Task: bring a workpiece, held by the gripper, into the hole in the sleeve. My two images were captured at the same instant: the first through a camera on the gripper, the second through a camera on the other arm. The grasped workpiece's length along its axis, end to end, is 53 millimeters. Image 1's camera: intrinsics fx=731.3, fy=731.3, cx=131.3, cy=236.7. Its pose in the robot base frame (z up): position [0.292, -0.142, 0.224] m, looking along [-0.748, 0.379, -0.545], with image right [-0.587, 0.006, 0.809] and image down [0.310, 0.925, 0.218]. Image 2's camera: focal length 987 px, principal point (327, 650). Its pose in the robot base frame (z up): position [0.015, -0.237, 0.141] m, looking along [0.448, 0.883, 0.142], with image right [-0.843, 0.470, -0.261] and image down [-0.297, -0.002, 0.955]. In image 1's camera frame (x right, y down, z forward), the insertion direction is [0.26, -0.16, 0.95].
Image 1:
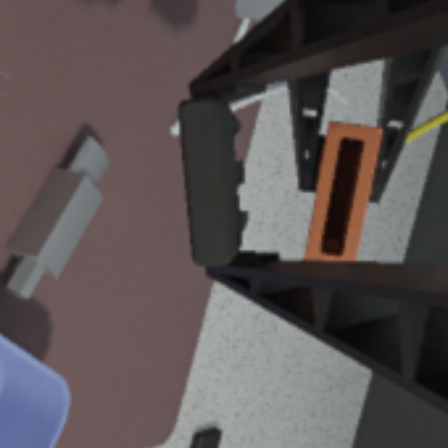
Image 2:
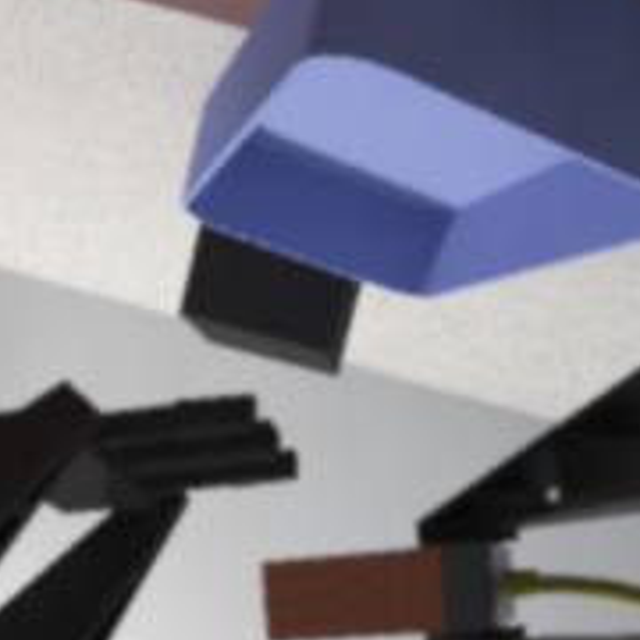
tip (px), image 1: (234, 172)
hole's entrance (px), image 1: (341, 197)
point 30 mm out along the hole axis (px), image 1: (343, 211)
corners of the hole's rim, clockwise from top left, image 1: (340, 136), (365, 140), (342, 257), (318, 253)
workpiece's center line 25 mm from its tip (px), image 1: (222, 176)
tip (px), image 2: (276, 439)
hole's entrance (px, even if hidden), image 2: (296, 600)
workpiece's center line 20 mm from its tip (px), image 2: (175, 451)
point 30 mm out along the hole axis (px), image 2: (150, 611)
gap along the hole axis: 0.7 mm
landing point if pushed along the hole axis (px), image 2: (280, 438)
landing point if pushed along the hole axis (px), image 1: (234, 171)
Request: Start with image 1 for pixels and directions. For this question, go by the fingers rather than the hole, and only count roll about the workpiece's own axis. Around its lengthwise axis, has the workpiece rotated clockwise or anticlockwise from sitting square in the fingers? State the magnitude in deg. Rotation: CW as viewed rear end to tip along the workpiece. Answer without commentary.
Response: 0.2 degrees clockwise
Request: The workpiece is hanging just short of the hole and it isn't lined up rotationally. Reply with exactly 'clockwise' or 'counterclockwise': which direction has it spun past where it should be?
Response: counterclockwise
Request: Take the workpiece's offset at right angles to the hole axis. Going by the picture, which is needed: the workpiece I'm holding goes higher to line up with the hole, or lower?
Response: lower
